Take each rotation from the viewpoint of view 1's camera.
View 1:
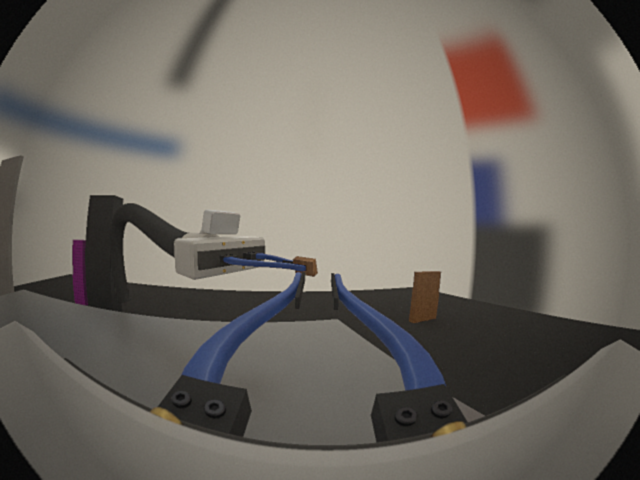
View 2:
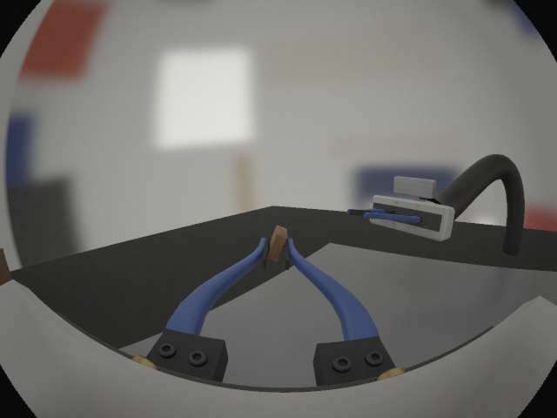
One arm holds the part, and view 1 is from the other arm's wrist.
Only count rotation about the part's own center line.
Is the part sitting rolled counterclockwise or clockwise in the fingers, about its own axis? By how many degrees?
20 degrees counterclockwise

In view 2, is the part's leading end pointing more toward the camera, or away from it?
Away
